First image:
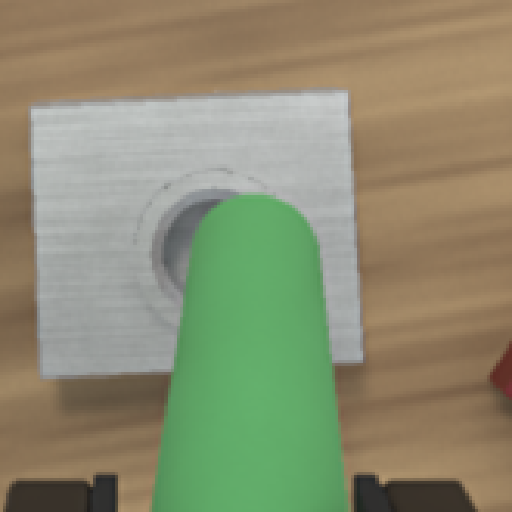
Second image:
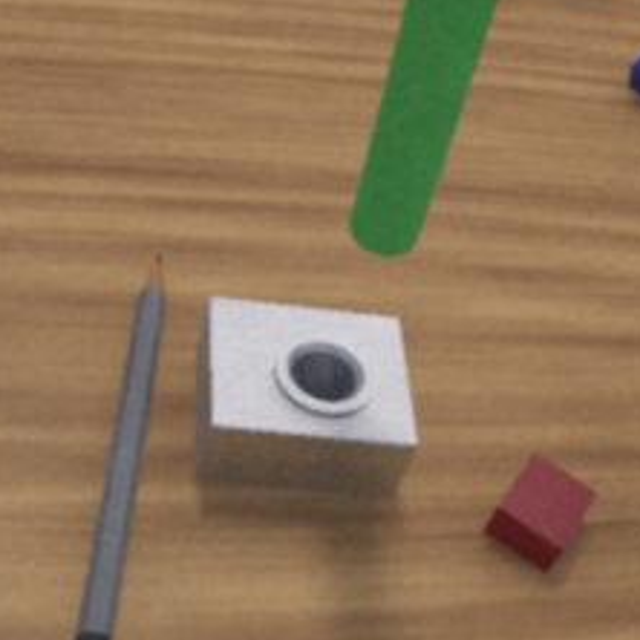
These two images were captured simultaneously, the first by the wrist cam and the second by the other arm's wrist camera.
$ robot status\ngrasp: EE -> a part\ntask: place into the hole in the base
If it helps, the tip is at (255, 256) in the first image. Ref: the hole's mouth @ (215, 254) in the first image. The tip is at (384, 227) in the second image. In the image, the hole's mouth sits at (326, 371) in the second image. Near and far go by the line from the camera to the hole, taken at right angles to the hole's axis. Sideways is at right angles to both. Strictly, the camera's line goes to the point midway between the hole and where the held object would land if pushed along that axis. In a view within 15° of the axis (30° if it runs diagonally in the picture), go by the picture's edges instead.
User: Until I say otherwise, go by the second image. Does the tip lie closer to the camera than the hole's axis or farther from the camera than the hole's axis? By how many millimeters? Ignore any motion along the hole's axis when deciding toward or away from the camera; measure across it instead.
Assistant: 5.7 mm farther
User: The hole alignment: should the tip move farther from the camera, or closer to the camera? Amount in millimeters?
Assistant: 5.7 mm closer
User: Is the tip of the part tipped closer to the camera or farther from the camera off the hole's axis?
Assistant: farther
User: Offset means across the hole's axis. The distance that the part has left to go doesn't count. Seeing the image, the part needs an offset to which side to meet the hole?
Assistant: The left
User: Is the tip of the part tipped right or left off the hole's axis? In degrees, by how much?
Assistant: 1 degree right
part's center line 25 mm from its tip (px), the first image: (253, 334)
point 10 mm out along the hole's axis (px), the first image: (219, 263)
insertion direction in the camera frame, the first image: [0.00, 0.09, 1.00]
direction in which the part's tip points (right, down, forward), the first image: [0.08, -0.10, 0.99]
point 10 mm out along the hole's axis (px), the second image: (336, 342)
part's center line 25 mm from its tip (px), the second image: (408, 149)
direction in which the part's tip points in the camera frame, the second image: [0.02, 0.58, 0.82]
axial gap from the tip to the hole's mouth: 40.8 mm
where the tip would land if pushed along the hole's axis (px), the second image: (337, 356)
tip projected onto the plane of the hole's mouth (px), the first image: (235, 218)
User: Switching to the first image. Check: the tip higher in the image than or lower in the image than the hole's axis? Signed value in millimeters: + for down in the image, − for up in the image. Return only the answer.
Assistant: -5.1
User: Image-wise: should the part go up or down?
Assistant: Down
